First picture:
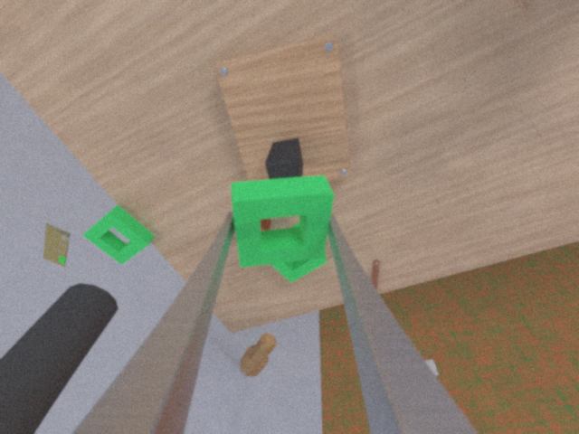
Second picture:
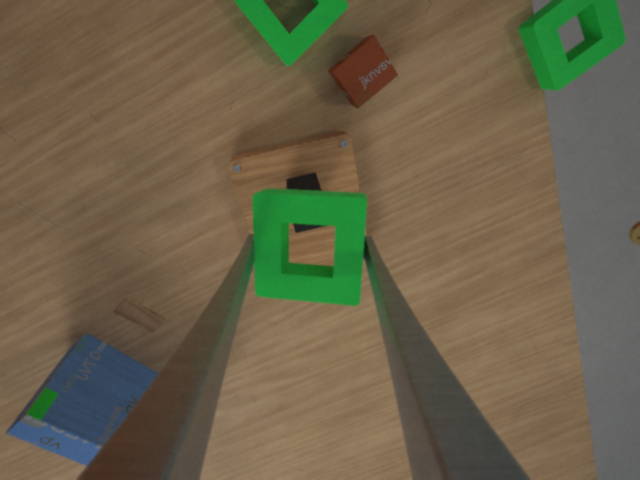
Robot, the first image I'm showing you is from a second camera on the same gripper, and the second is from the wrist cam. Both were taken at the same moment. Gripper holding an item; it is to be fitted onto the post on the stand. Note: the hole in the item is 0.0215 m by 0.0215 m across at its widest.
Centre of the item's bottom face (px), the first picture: (279, 214)
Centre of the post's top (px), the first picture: (283, 176)
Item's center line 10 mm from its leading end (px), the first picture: (282, 227)
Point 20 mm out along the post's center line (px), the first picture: (280, 191)
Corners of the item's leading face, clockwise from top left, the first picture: (230, 181), (326, 174), (316, 238), (238, 247)
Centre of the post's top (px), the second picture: (308, 215)
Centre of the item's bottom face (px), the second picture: (313, 241)
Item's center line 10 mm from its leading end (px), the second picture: (309, 247)
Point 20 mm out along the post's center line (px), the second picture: (311, 231)
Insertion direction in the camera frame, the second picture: [-0.10, -0.45, 0.89]
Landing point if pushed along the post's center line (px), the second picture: (307, 208)
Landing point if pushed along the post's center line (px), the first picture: (284, 182)
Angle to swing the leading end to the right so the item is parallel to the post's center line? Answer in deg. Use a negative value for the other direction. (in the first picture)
15.8
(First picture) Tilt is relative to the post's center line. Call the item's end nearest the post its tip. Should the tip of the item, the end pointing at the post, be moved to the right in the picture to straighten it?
Yes
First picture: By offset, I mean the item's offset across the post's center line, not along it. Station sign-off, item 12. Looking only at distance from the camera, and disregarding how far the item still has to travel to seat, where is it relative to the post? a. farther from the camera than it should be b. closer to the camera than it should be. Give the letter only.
a
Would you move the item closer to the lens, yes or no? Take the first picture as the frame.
Yes
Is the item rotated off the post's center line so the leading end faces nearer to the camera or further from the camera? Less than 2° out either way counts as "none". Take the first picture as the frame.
Nearer
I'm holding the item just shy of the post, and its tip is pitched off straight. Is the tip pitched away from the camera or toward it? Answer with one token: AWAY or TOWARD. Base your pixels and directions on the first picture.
TOWARD
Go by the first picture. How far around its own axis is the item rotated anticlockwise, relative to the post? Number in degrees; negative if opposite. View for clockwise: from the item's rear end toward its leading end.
-13.1
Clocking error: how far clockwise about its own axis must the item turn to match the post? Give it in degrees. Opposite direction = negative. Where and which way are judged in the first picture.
-13.1
